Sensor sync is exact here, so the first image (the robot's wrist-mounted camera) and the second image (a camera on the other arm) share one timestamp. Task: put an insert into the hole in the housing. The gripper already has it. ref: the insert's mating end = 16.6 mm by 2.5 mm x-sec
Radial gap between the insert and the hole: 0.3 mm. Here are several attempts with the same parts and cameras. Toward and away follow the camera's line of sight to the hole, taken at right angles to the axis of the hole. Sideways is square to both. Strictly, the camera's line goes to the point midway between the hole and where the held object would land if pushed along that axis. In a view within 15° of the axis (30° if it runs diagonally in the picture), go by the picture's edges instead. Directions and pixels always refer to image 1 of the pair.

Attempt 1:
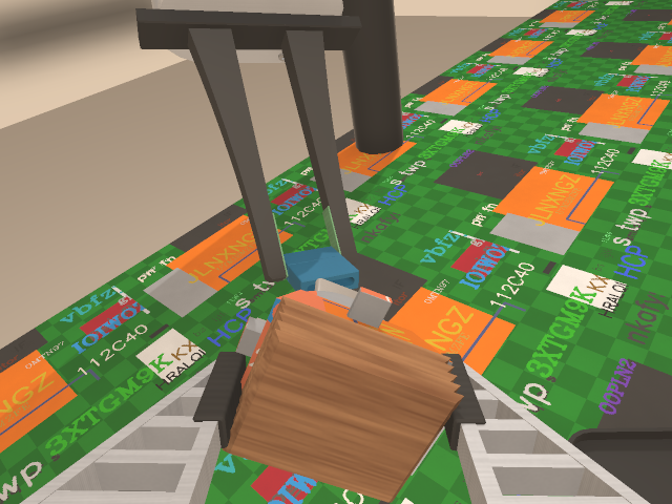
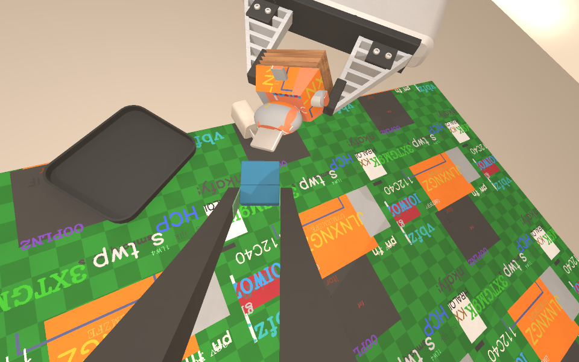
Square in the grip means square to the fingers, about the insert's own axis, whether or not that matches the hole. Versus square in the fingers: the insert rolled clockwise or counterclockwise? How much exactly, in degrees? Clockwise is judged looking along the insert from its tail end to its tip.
22.7 deg clockwise

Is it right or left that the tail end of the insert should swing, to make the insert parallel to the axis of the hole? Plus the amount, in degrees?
19.5 deg right

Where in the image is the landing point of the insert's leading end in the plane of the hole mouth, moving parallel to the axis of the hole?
(330, 278)

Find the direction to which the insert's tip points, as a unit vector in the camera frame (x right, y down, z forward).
[0.01, -0.41, 0.91]

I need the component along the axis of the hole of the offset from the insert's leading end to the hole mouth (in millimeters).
8

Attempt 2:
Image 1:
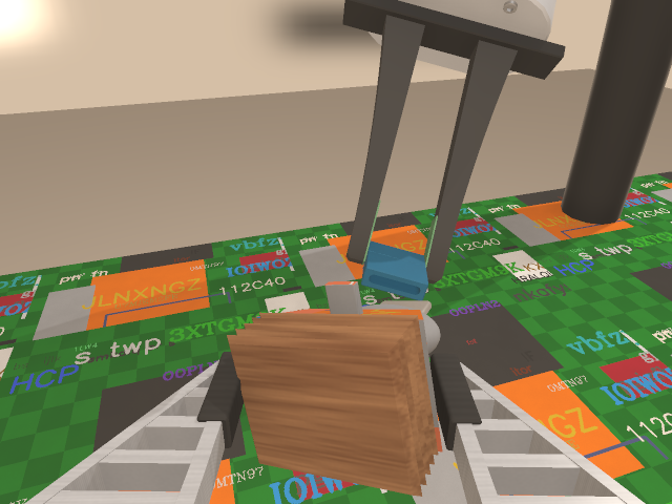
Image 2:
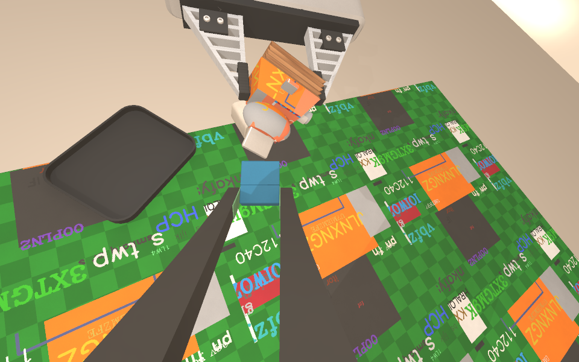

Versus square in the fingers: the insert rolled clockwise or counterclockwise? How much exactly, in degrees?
11.7 deg counterclockwise

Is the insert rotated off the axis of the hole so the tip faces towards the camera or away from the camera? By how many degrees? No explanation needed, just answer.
5.7 deg away

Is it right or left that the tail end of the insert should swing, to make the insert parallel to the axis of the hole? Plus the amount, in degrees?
19.5 deg right

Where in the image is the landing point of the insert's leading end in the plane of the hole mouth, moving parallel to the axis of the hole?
(405, 293)

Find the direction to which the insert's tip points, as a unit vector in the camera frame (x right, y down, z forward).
[0.44, -0.29, 0.85]

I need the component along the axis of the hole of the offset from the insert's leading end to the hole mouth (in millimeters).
7

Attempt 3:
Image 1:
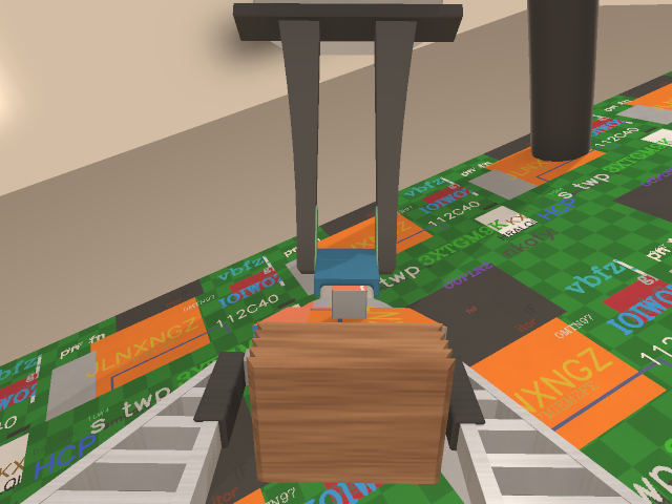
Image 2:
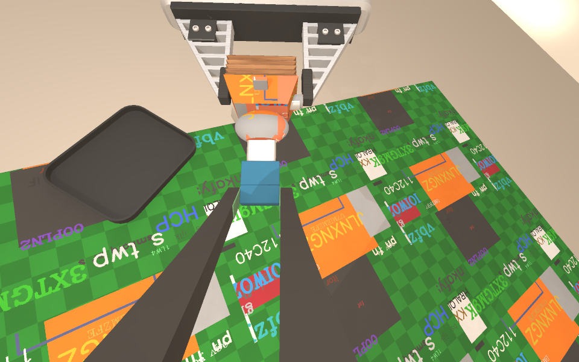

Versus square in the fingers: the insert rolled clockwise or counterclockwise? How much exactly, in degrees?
0.0 deg

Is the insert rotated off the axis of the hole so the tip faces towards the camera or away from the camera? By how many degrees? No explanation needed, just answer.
0.0 deg

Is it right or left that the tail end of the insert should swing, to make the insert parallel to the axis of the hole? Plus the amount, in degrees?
0.0 deg

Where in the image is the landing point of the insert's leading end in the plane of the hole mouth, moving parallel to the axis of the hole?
(346, 287)

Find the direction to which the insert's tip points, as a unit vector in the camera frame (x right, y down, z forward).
[0.01, -0.41, 0.91]

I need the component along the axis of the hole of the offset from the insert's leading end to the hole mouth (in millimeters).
1

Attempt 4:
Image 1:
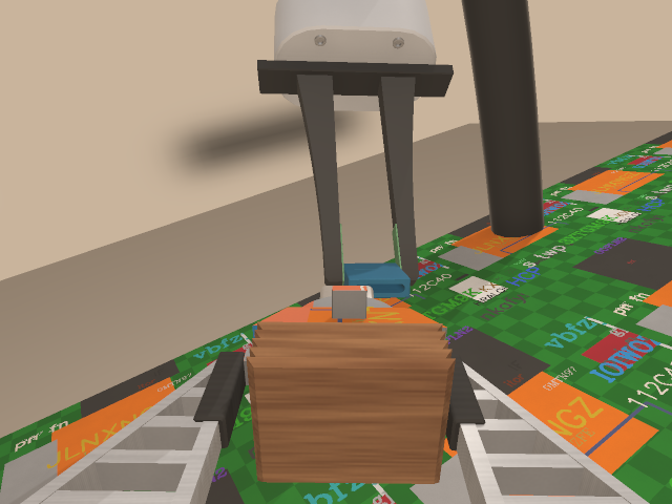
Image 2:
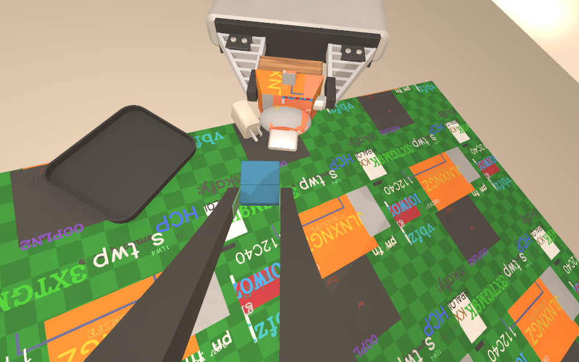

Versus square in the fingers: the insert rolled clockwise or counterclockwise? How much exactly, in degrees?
0.0 deg

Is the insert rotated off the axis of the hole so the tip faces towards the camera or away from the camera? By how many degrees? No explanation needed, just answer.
8.8 deg towards

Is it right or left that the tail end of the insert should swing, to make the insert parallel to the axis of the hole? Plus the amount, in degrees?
10.3 deg right

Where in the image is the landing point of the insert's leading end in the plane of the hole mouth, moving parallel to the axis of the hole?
(344, 282)

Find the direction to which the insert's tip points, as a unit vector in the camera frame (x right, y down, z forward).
[0.01, -0.41, 0.91]

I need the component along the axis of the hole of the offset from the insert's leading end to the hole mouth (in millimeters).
8

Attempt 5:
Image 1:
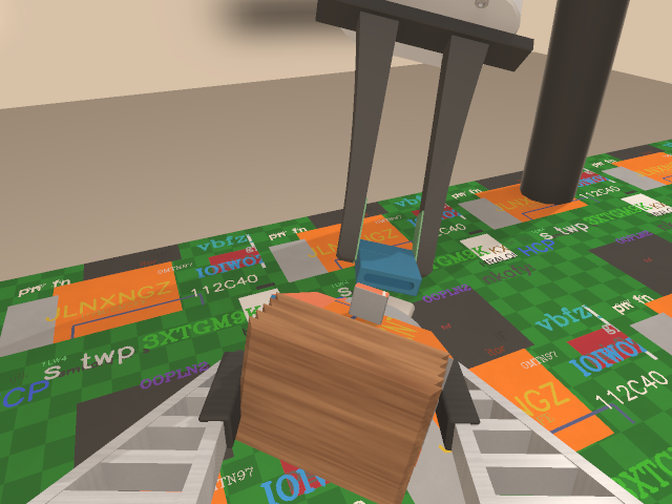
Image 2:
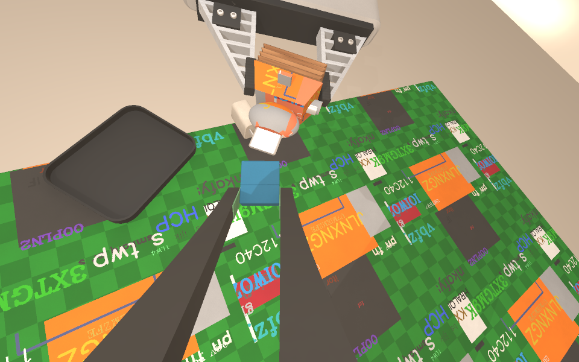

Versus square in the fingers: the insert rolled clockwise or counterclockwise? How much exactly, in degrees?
11.1 deg clockwise

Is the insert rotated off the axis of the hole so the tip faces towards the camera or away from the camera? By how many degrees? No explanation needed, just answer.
8.0 deg away

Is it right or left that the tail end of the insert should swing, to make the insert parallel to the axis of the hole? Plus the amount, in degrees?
17.4 deg right

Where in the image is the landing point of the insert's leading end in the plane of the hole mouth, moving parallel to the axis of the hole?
(387, 286)

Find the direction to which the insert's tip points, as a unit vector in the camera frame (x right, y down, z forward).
[0.33, -0.32, 0.89]

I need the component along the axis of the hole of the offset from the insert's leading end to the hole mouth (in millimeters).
8

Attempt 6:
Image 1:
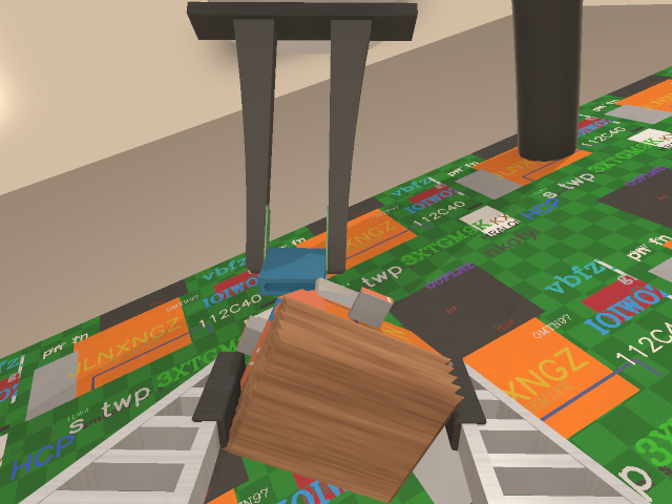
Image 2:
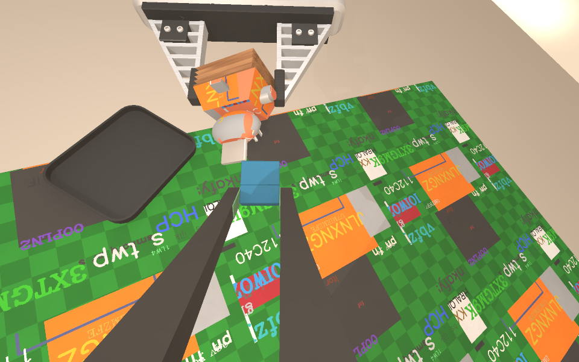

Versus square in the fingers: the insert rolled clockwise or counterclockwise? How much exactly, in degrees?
23.5 deg clockwise

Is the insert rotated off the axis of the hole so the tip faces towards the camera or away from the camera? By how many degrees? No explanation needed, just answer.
0.0 deg

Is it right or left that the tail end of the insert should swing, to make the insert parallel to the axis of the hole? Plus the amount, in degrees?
0.0 deg

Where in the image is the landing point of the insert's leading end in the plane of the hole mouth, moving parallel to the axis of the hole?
(340, 288)

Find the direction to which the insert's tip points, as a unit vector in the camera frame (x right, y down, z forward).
[0.01, -0.41, 0.91]

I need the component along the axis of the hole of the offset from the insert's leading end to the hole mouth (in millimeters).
0
